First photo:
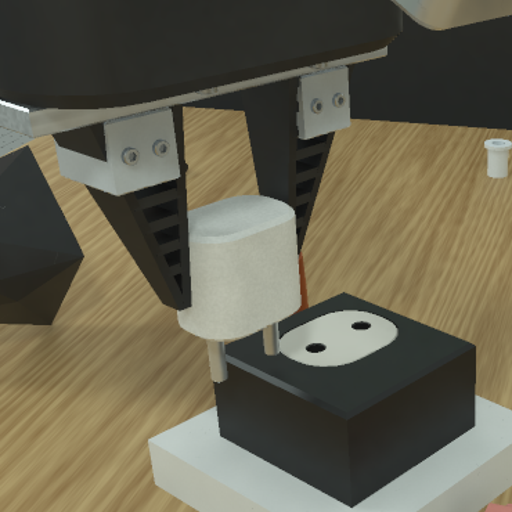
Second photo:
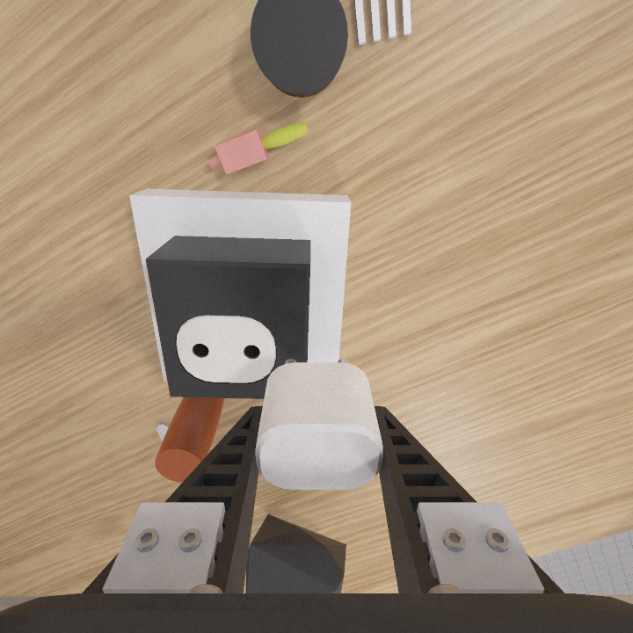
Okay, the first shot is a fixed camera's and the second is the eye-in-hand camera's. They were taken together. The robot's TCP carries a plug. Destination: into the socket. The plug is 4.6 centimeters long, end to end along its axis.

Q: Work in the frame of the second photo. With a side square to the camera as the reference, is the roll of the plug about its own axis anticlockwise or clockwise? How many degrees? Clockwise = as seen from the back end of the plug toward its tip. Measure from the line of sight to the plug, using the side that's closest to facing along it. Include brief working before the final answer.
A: Across its tip, its midline runs from (285, 362) to (348, 362)
Square to the camera, that would run from (285, 363) to (348, 362)
So it's rolled about 1° clockwise
=> Clockwise, 1°
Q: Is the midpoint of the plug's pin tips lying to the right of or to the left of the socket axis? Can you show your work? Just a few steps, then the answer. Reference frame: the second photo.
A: Tip at (317, 362), socket at (226, 351)
Gap along the axis ≈ 3.9 mm
Pushed straight in, it lands at (316, 357)
Its miss has a component of 90.3 px to the right
Scale that way ≈ 2.69 px/mm
Offset = 90.3 / 2.69 = 33.6 mm
=> Right
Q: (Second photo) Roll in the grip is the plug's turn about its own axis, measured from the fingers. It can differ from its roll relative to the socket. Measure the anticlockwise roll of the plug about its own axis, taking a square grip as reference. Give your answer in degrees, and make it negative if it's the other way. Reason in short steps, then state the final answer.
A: Across its tip, its midline runs from (285, 362) to (348, 362)
Square in the fingers, that would run from (285, 362) to (348, 362)
So it's rolled about 0°
=> 0
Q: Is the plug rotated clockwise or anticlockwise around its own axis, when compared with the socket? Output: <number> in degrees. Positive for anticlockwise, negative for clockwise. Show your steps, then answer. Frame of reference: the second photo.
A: Across its tip, its midline runs from (285, 362) to (348, 362)
Matched to the socket, that would run from (285, 362) to (348, 363)
So it's rolled about 2° anticlockwise
=> 2
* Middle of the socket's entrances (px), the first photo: (339, 336)
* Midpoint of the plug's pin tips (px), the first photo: (246, 365)
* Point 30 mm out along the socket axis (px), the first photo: (333, 247)
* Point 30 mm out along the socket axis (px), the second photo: (206, 404)
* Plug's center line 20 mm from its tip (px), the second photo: (317, 398)
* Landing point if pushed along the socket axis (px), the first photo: (248, 377)
